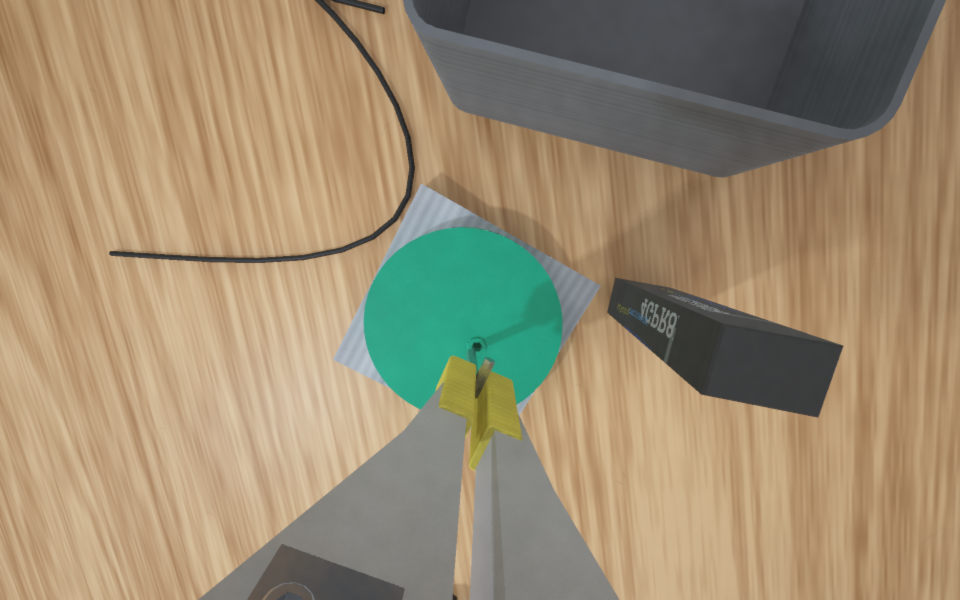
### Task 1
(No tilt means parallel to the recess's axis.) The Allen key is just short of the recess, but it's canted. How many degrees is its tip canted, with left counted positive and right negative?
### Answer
+4.5°
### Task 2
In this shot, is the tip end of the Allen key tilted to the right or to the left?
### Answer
It's tilted to the left.
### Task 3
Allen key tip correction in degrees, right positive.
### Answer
4.5
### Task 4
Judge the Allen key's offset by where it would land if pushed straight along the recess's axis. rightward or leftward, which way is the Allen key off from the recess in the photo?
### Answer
leftward
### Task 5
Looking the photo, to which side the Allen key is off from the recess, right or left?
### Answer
Left
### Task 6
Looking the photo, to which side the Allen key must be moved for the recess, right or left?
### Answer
Right
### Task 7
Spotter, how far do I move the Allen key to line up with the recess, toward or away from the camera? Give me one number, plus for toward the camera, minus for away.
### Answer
+2 mm
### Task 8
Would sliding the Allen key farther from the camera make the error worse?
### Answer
Yes
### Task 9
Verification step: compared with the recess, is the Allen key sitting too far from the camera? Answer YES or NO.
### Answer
YES
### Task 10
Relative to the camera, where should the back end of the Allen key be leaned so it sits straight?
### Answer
Toward the camera
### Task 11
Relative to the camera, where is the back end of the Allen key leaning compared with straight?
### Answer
Away from the camera
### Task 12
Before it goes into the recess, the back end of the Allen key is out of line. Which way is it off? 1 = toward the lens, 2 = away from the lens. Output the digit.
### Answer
2
